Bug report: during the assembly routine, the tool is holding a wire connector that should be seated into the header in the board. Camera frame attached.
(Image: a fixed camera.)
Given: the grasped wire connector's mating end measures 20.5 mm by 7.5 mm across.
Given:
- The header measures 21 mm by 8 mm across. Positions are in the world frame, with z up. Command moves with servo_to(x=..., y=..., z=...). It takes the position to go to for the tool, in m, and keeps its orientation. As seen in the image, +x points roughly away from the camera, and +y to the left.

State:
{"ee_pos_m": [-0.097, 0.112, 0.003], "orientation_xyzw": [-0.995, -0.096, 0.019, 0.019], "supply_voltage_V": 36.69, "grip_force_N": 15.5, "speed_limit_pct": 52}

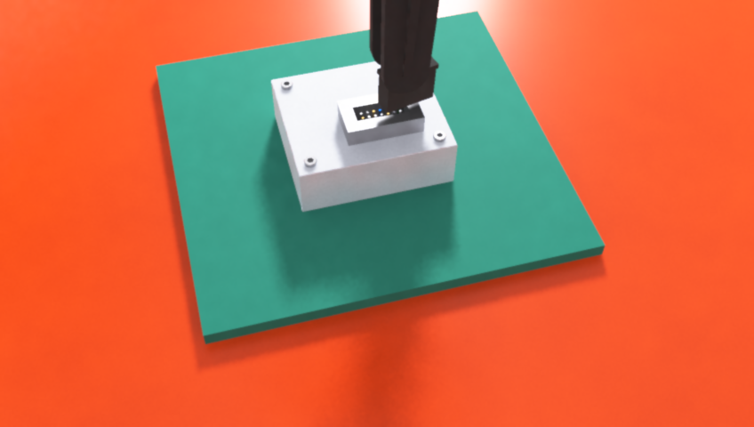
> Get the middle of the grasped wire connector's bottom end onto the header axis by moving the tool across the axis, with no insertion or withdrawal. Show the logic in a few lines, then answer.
Now at [-0.097, 0.112, 0.003]
Move by [-0.001, 0.009, 0.000]
x: -0.097 - 0.001 = -0.098
y: 0.112 + 0.009 = 0.121
z: 0.003 + 0.000 = 0.003
Final answer: servo_to(x=-0.098, y=0.121, z=0.003)
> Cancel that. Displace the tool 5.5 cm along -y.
servo_to(x=-0.097, y=0.057, z=0.003)
